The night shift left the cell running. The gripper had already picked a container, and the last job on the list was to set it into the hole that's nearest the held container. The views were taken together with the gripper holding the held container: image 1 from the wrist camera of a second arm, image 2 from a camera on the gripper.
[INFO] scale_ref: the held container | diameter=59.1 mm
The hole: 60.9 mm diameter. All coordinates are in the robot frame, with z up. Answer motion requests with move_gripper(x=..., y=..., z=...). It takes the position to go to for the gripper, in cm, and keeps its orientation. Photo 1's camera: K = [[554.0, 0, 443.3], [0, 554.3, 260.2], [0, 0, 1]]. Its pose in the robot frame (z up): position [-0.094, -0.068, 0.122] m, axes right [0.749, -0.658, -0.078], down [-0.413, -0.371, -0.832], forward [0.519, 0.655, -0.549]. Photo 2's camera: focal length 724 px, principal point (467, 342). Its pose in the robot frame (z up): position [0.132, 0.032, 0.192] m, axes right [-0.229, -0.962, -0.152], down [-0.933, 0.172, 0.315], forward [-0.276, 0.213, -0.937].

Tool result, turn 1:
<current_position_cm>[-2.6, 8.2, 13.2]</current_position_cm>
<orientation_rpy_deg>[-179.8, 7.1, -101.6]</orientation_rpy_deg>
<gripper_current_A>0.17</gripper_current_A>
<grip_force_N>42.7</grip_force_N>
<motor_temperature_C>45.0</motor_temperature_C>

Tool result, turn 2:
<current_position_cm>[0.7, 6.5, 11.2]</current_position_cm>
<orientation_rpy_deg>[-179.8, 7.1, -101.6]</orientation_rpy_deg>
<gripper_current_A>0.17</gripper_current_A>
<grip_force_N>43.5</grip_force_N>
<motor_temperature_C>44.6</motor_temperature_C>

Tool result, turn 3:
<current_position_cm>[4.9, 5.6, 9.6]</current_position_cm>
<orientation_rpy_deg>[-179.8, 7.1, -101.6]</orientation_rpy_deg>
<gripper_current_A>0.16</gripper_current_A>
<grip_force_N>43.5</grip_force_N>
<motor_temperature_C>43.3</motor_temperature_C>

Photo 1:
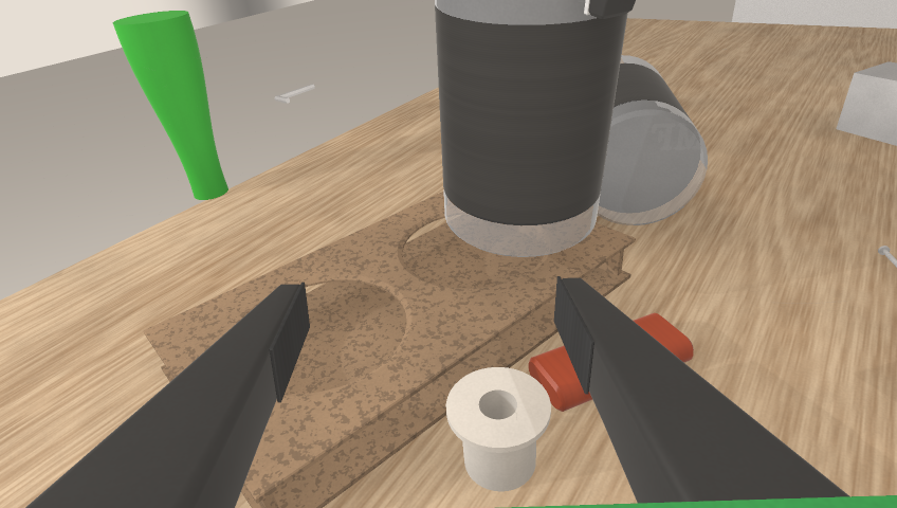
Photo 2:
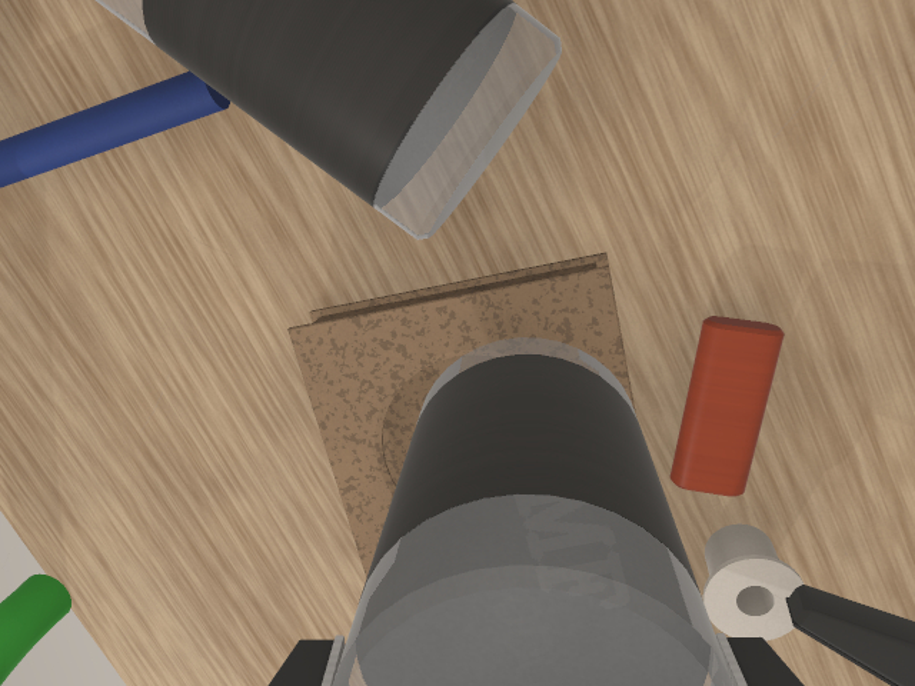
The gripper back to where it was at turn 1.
move_gripper(x=-2.6, y=8.2, z=13.2)
